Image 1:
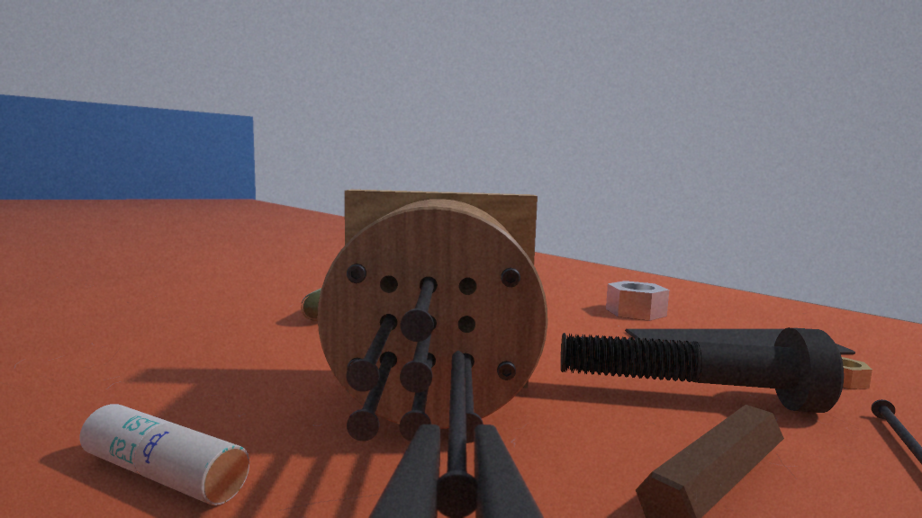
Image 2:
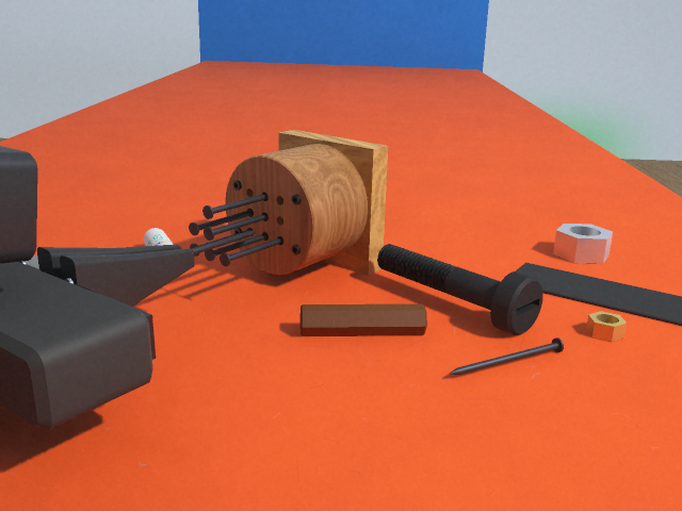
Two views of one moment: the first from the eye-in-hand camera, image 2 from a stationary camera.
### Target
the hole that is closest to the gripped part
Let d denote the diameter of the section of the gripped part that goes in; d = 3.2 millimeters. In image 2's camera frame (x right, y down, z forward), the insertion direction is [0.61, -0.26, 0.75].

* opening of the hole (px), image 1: (466,324)
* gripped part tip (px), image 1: (458,351)
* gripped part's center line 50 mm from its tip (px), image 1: (457,448)
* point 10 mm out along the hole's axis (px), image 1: (467,334)
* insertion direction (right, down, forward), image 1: [-0.02, -0.16, 0.99]
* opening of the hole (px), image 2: (280,220)
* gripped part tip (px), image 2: (256,231)
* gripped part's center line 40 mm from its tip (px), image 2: (198,249)
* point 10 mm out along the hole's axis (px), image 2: (267,224)
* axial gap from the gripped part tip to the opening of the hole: 16 mm
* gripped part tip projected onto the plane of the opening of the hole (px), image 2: (276,224)
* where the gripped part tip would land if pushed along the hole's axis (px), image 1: (458,333)
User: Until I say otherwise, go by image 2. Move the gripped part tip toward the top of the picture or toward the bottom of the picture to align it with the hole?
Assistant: up
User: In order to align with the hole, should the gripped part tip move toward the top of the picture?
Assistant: yes
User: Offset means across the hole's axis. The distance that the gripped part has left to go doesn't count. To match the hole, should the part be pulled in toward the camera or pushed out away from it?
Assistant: Pulled in
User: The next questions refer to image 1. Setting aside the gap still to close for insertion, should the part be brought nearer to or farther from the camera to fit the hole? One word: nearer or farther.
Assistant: nearer
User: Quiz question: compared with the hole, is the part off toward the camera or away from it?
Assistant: Away from it
